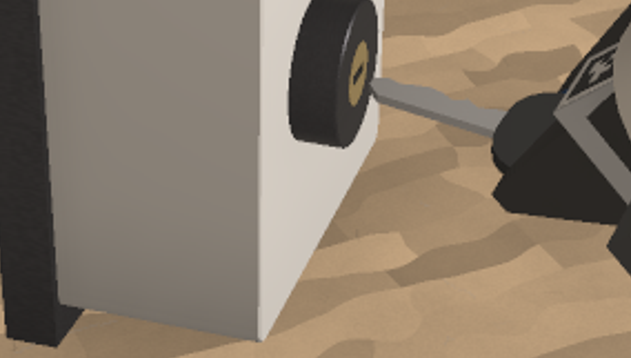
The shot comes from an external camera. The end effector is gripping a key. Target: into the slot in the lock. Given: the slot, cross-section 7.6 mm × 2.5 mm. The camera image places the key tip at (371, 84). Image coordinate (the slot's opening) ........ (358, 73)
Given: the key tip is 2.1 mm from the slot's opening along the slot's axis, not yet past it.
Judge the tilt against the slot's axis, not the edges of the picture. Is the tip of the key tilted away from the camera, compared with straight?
Yes
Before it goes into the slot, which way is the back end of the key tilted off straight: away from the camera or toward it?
The back end is tilted 8° toward the camera.
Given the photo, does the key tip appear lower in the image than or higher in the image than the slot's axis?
Lower
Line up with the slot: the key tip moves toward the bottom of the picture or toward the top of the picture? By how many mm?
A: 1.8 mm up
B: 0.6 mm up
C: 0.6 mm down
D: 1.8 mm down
A
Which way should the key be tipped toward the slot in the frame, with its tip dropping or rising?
dropping
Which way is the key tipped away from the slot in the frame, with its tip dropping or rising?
rising
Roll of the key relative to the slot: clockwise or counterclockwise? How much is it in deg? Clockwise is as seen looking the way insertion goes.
Can't tell exactly from this view: probably between 13° clockwise and 17° counterclockwise. A closer look or another angle would help.
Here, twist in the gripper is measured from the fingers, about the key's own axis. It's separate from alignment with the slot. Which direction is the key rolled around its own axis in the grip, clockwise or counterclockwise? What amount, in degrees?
Hard to tell from this view: probably between 23° clockwise and 7° counterclockwise. A closer look or another angle would help.
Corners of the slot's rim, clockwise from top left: (363, 59), (363, 70), (352, 87), (353, 76)
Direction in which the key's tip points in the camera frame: [-0.92, -0.28, 0.27]
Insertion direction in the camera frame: [-0.98, -0.17, 0.14]
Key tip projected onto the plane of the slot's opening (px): (361, 83)
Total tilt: 11°
